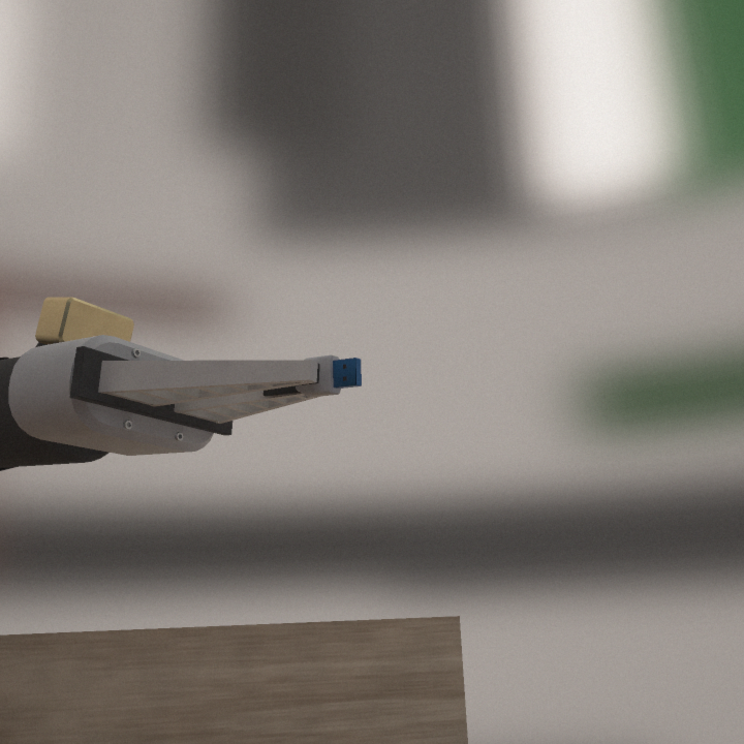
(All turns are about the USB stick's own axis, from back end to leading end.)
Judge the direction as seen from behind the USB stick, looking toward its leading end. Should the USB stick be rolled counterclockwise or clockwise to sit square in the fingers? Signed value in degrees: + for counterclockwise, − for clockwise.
7
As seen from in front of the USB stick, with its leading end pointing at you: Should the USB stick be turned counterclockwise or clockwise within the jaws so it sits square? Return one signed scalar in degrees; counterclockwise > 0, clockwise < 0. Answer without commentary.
-7
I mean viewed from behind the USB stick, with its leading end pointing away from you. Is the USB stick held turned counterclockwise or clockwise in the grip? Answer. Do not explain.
clockwise
